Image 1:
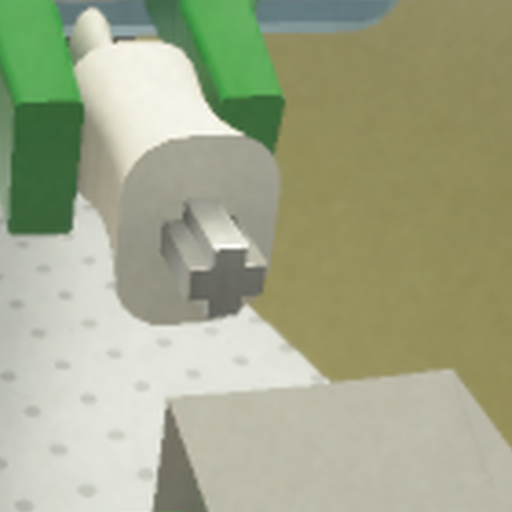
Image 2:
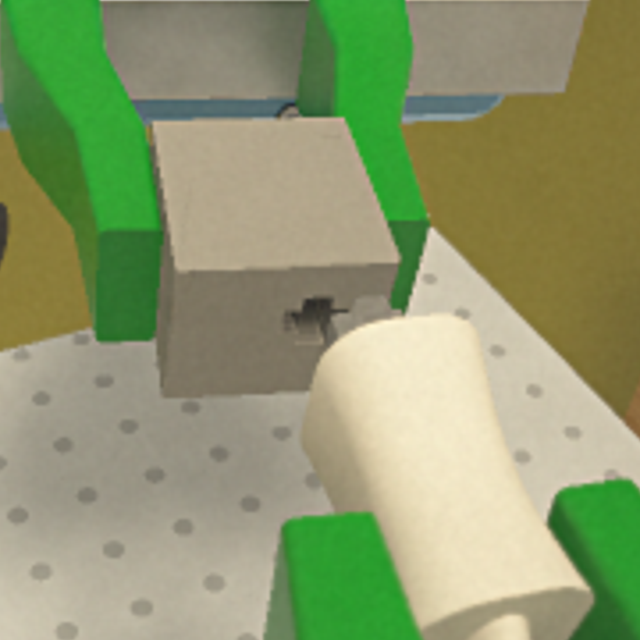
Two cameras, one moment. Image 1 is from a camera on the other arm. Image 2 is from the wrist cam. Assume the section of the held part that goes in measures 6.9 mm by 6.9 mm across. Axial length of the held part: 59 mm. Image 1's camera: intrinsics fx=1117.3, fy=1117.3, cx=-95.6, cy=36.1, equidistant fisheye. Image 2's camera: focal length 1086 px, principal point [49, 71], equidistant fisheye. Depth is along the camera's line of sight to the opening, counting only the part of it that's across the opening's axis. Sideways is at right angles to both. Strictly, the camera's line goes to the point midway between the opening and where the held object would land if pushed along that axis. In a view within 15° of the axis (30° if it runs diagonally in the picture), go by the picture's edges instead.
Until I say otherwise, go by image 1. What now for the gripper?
Move the held part 4.6 mm left and 10.2 mm away from the camera. Then slide it straight in.

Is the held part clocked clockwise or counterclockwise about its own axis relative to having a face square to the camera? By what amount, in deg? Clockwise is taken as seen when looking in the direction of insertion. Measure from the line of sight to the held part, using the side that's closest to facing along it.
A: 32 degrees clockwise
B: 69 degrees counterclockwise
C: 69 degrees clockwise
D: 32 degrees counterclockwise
D

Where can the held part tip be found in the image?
[227, 283]

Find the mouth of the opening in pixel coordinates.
[254, 471]

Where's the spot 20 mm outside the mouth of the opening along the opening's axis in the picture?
[197, 339]

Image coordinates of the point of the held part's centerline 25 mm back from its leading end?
[154, 163]

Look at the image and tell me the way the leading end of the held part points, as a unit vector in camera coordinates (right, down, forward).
[0.04, 0.30, -0.95]

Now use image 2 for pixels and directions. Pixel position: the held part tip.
[362, 322]

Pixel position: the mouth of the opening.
[314, 321]

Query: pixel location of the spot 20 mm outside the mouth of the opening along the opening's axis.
[354, 469]

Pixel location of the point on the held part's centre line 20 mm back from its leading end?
[424, 493]

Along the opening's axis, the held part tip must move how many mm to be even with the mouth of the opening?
11.3 mm

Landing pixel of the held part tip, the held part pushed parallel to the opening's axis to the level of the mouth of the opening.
[337, 243]

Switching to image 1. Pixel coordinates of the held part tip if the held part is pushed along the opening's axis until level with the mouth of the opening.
[266, 356]
